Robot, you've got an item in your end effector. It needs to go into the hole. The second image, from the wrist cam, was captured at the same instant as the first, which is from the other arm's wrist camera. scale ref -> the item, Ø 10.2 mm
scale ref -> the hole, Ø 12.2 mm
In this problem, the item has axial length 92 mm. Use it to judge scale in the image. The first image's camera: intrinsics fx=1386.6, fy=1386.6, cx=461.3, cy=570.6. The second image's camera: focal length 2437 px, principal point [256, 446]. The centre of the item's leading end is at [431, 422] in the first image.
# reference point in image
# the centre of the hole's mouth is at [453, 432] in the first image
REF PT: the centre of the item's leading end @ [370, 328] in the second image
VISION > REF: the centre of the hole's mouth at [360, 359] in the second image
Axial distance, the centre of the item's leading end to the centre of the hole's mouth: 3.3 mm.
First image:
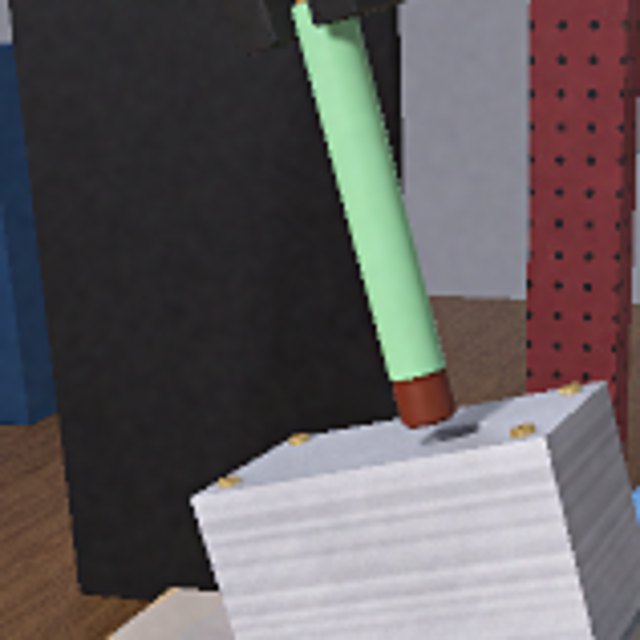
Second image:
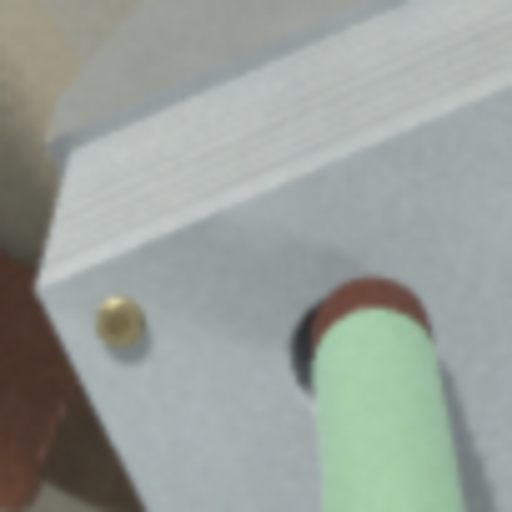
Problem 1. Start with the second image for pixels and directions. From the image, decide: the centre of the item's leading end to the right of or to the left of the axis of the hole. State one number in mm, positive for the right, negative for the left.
1.2
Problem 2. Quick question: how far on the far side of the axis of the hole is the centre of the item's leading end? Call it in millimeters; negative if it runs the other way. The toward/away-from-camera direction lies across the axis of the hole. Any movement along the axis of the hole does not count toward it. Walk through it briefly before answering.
The second image: leading end at [370, 328], hole at [360, 359]
The first image: leading end at [431, 422], hole at [453, 432]
Let g be the gap along the axis, d the offset away from the second image's camera, and s the offset to the right in the second image
s ≈ 1.2 mm
In the second image it looks -2.5 mm out along the axis: 0.36 g + 0.93 d - 0.01 s = -2.5
In the first image it looks 2.8 mm out along the axis: 0.98 g + 0.14 d + 0.12 s = 2.8
Solving: g = 3.3 mm, d = -3.9 mm
So: -3.9
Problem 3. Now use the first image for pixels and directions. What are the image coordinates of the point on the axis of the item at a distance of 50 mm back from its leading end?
[357, 140]
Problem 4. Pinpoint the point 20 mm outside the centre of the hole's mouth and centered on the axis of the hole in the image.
[425, 325]
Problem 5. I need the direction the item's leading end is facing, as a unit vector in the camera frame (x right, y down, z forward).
[0.24, 0.93, 0.27]
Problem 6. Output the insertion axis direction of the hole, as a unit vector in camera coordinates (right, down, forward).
[0.25, 0.93, 0.28]
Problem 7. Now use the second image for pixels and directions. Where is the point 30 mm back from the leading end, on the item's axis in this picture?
[388, 470]
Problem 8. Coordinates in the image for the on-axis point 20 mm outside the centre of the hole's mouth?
[370, 448]
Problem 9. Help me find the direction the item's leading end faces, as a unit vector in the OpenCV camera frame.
[0.00, -0.39, 0.92]
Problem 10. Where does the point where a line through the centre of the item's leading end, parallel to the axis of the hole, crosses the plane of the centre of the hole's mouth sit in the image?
[369, 315]
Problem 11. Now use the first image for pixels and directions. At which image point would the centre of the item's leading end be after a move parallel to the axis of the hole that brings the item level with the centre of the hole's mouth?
[435, 439]
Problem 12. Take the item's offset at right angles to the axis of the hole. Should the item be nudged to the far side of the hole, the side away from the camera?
Yes
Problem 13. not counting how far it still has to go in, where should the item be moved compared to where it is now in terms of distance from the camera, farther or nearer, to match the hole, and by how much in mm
farther, 2.2 mm
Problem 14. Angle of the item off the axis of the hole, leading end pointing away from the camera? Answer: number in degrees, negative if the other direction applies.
0
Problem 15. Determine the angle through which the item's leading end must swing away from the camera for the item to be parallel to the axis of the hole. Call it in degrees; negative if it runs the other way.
0
